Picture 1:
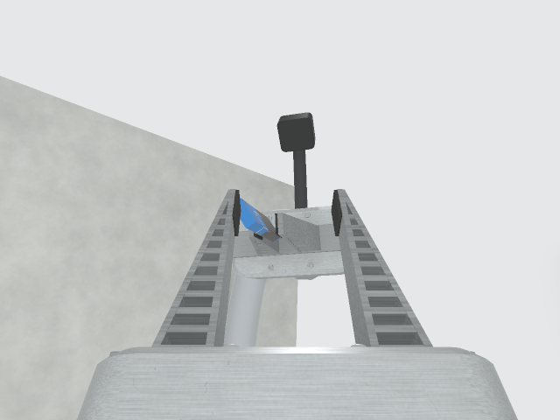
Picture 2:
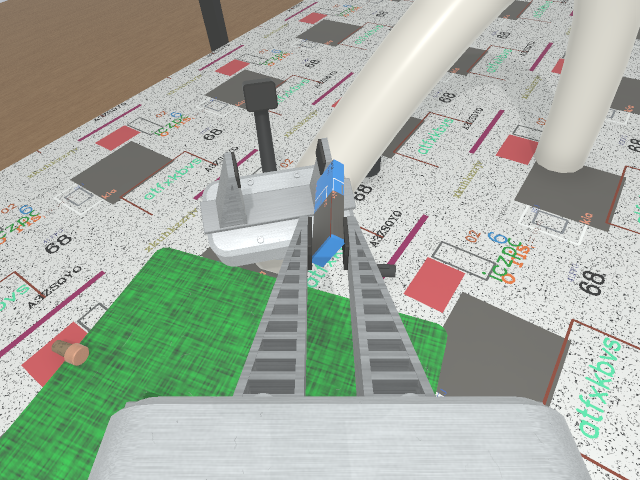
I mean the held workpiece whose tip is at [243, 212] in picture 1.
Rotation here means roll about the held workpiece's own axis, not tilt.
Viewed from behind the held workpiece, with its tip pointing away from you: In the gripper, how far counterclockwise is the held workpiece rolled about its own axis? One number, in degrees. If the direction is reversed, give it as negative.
-30
